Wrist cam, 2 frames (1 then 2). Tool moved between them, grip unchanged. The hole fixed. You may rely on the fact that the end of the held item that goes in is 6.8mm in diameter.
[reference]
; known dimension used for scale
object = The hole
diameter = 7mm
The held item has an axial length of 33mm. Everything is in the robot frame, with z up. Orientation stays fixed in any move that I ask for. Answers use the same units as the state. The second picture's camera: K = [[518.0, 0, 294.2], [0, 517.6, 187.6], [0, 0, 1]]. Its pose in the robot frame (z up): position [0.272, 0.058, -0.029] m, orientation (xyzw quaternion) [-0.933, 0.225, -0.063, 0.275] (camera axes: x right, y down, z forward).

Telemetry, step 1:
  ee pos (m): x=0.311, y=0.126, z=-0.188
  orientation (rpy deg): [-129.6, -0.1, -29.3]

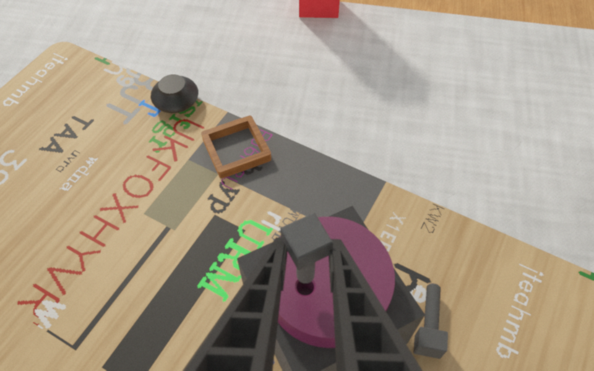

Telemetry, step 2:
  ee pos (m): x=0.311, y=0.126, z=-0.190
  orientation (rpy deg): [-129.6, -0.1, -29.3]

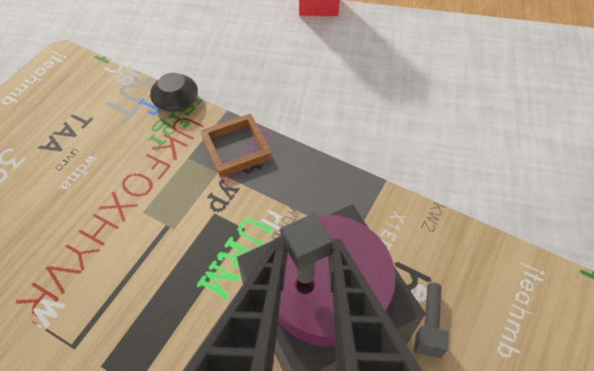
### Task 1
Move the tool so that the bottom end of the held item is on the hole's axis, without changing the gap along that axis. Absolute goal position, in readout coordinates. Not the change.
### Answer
x=0.311, y=0.126, z=-0.190
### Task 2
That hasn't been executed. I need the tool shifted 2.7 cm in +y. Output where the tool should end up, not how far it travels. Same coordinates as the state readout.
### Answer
x=0.311, y=0.153, z=-0.190
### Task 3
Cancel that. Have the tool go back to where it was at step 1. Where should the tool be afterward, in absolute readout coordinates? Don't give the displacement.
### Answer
x=0.311, y=0.126, z=-0.188
